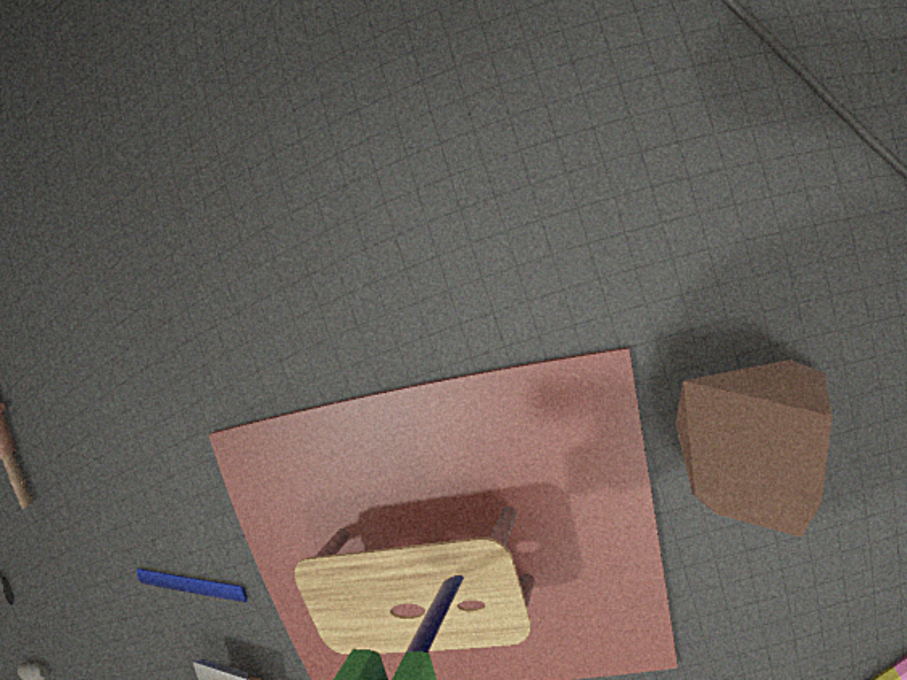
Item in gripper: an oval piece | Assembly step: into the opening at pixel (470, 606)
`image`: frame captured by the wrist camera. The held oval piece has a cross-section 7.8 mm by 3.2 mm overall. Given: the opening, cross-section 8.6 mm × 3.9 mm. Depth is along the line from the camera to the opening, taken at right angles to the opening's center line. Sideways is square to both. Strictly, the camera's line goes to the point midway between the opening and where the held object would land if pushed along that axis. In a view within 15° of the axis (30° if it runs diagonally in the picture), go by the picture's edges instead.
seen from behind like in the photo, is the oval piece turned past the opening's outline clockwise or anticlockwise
anticlockwise
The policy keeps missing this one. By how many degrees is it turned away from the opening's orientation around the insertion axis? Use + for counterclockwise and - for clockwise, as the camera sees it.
21°
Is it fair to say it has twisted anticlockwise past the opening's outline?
Yes
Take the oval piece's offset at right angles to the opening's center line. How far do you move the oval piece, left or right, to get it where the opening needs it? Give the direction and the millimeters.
7 mm right
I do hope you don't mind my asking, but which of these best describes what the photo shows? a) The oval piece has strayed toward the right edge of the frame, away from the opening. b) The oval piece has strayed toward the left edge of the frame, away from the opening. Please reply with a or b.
b
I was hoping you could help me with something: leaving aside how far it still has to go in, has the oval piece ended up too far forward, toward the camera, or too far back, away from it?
forward
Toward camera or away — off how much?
9 mm toward the camera.
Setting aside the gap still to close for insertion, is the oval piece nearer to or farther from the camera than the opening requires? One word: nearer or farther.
nearer
